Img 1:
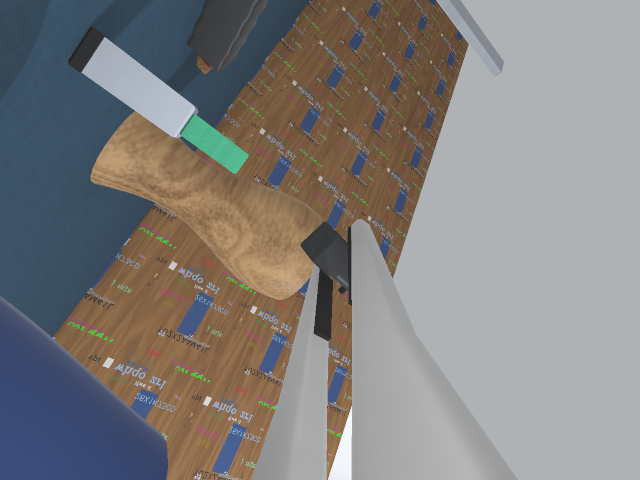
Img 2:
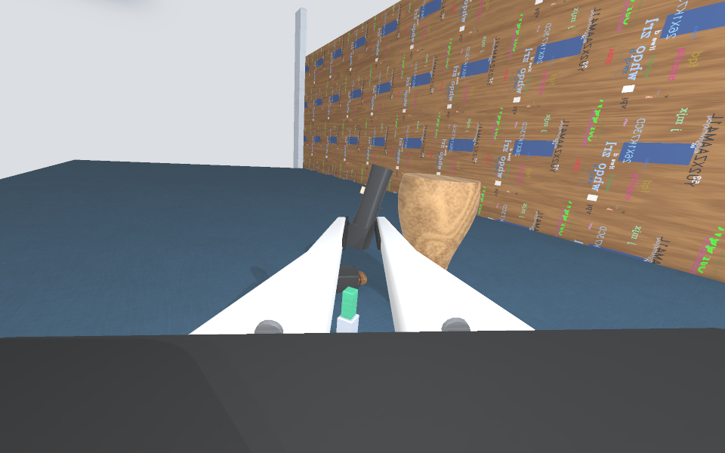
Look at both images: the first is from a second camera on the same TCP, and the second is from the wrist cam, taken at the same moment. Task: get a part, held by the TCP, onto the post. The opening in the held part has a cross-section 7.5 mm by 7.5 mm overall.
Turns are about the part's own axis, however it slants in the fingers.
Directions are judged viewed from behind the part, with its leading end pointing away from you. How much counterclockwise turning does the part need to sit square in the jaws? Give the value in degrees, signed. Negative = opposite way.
23
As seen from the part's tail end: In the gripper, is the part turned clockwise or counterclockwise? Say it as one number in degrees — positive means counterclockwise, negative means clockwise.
-23
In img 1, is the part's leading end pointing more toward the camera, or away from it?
Toward
